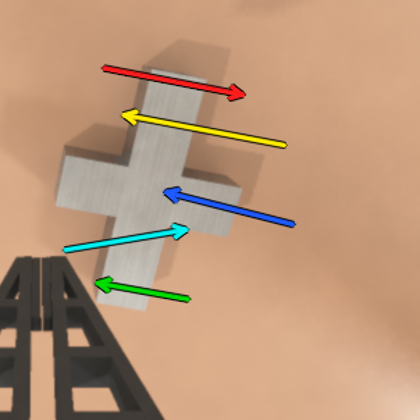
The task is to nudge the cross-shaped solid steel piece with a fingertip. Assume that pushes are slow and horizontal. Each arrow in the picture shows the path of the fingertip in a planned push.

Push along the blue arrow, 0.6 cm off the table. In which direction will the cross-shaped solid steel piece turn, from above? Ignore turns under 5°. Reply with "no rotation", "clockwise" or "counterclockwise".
no rotation
